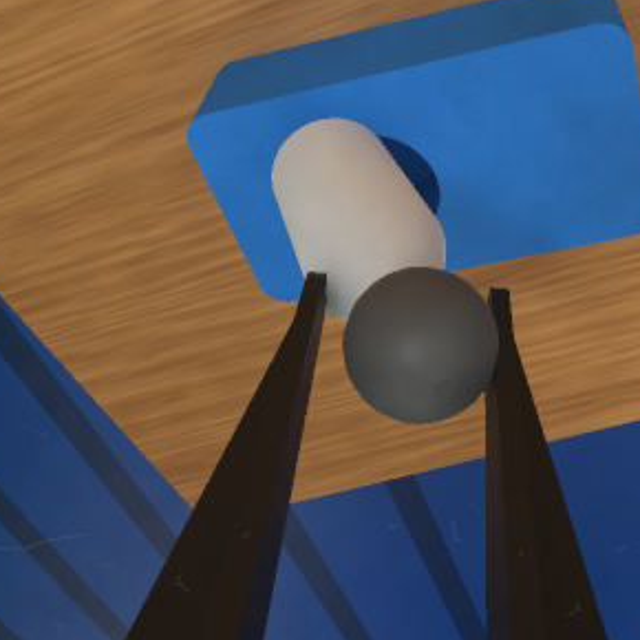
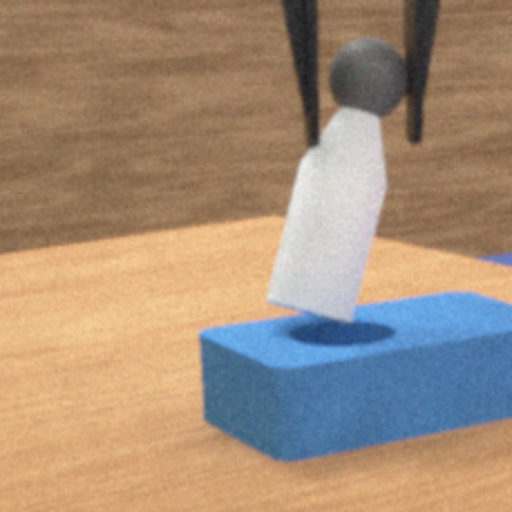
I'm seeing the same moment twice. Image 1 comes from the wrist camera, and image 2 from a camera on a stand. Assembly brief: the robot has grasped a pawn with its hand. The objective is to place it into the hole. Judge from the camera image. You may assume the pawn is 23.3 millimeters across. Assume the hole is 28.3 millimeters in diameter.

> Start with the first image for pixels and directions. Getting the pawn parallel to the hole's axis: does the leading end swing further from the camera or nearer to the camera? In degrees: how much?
14 degrees nearer
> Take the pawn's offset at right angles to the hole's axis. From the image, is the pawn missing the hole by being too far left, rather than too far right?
Yes
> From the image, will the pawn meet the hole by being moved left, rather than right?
No
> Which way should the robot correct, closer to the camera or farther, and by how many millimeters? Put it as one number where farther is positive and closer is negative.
+5.7 mm
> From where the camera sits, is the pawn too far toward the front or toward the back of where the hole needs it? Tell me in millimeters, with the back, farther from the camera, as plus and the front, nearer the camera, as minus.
-5.7 mm
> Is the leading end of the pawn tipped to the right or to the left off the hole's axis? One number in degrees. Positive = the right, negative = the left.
-16
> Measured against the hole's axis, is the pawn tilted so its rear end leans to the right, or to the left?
Right
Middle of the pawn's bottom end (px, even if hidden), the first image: (331, 174)
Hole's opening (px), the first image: (371, 194)
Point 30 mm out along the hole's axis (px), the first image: (355, 288)
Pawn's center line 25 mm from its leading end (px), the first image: (359, 227)
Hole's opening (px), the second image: (341, 333)
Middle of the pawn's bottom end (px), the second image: (308, 313)
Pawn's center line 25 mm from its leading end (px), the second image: (332, 220)
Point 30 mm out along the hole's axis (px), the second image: (339, 218)
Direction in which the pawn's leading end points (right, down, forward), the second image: [-0.25, 0.96, 0.11]
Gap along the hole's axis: 4.2 mm
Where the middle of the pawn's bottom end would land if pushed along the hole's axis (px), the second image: (308, 328)
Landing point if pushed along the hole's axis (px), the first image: (334, 162)
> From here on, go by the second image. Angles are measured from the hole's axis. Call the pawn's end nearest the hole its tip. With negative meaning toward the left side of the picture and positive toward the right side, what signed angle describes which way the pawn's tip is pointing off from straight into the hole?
-16°
